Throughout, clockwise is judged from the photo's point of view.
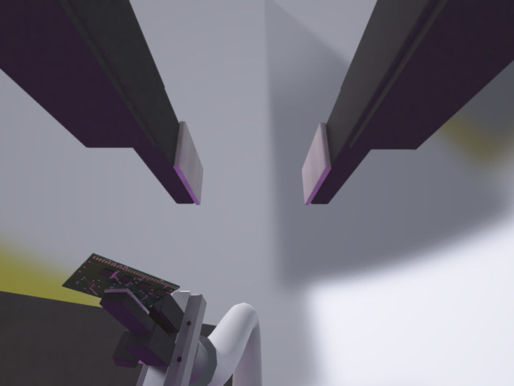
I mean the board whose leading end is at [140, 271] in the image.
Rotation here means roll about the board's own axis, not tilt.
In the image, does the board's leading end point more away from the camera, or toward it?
Toward
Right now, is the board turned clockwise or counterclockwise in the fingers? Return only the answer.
Counterclockwise
